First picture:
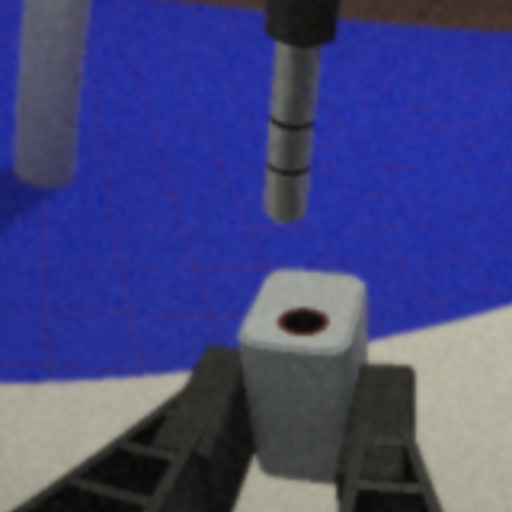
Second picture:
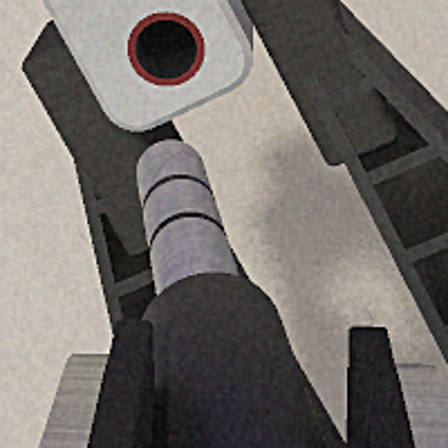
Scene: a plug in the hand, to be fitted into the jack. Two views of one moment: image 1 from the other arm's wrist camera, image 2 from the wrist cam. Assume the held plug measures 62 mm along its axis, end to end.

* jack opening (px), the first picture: (303, 321)
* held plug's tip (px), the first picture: (284, 215)
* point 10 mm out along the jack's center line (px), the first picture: (299, 273)
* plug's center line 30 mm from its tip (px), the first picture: (299, 32)
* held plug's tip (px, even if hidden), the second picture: (169, 167)
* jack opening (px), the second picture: (166, 49)
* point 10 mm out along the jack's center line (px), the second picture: (159, 75)
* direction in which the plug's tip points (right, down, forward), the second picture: [-0.05, -0.27, 0.96]
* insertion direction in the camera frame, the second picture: [0.11, -0.25, 0.96]
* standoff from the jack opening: 23.6 mm
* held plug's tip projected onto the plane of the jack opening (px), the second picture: (183, 90)
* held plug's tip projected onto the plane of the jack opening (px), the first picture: (293, 338)

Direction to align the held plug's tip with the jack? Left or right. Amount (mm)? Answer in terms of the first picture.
right, 1.8 mm

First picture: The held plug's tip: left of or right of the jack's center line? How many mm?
left, 1.8 mm

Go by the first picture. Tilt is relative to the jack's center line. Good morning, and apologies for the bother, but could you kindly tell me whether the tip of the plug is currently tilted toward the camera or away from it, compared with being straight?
Away

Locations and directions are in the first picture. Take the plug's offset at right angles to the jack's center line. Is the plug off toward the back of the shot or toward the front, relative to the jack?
Toward the front

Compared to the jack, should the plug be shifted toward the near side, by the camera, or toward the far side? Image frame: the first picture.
Toward the far side, 4.8 mm.

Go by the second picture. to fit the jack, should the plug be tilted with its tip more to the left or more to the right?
right

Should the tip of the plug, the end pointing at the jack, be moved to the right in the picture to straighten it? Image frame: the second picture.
Yes
